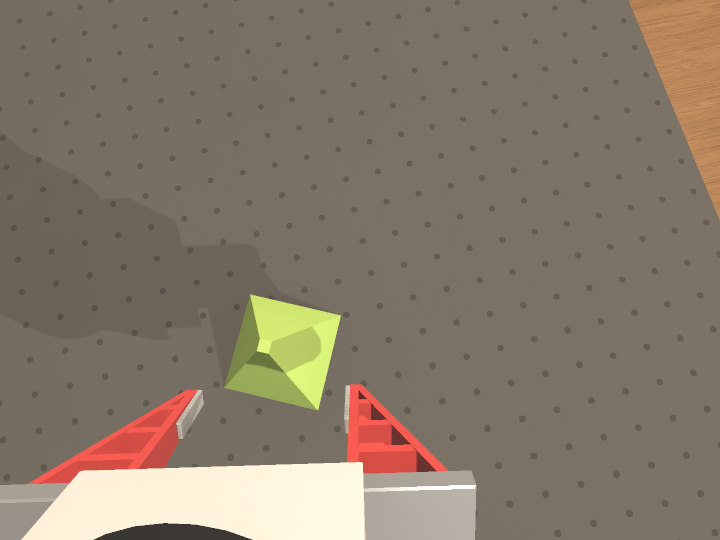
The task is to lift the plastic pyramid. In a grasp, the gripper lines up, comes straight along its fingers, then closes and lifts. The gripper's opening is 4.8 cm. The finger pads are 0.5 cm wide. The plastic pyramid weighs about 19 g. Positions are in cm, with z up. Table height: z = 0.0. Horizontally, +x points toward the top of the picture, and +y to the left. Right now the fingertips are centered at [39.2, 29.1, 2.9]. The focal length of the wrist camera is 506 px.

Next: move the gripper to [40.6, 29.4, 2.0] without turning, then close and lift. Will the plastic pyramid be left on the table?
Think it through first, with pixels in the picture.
Open fingertips: [204, 356] and [337, 352]
Their height above the table: 2.0 cm
Way in: clear.
The fingers overlap it by 1.4 cm from their tips.
Width at the pads: 2.2 cm
Once gripped, the pads press on it about 25° from head-on.
Weight: about 19 g
Center of mass: [278, 350]
The pads can hold that.
Answer: No
